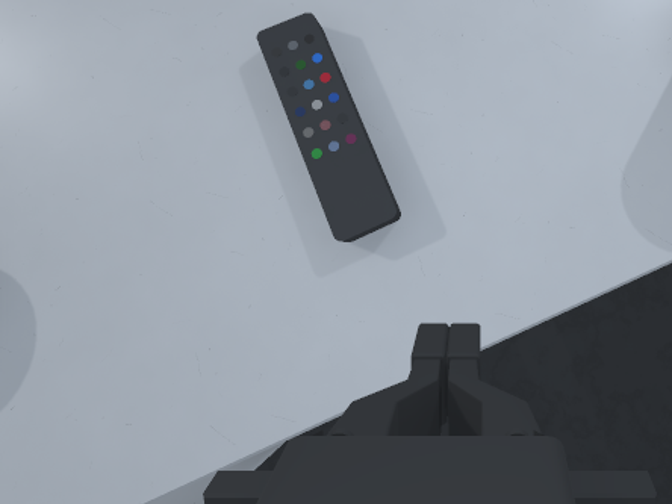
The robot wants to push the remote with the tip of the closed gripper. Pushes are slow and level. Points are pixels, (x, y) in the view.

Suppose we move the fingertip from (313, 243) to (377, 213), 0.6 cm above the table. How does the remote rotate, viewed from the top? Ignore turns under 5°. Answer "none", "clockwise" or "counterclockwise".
counterclockwise
